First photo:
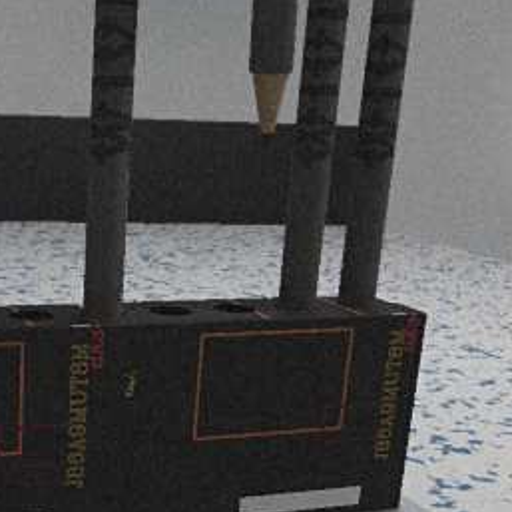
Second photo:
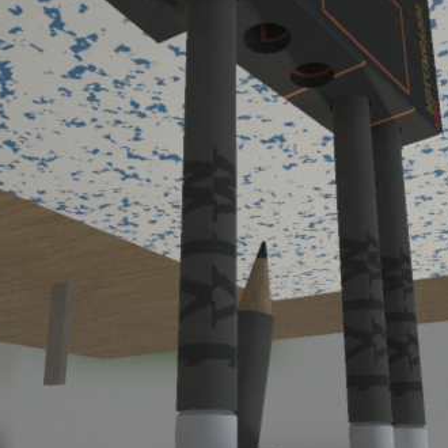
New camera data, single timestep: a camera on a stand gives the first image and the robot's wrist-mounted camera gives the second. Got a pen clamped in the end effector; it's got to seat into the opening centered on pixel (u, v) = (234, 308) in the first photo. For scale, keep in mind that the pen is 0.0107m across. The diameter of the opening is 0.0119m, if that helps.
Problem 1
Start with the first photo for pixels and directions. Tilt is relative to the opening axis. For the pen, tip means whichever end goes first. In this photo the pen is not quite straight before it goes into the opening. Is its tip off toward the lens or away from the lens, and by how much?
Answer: Away from the lens, 8°

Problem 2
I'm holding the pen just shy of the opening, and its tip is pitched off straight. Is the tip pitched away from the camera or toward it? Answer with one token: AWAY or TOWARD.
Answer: AWAY

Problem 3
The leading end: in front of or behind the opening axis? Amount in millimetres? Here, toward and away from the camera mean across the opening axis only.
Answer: 14.4 mm in front

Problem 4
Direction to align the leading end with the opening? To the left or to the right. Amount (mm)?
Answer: 4.5 mm left

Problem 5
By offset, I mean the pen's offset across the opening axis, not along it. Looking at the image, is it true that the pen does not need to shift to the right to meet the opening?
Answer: Yes
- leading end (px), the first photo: (265,151)
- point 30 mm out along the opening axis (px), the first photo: (243,201)
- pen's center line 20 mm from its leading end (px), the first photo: (270,69)
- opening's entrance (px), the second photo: (312,75)
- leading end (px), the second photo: (264,241)
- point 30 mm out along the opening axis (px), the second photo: (316,178)
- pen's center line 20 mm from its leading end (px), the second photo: (253,317)
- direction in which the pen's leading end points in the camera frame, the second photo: [0.14, -0.94, 0.30]
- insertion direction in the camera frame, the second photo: [-0.01, -0.95, 0.30]
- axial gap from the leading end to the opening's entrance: 44.3 mm
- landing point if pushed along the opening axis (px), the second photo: (261,90)
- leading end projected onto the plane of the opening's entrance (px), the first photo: (249,320)
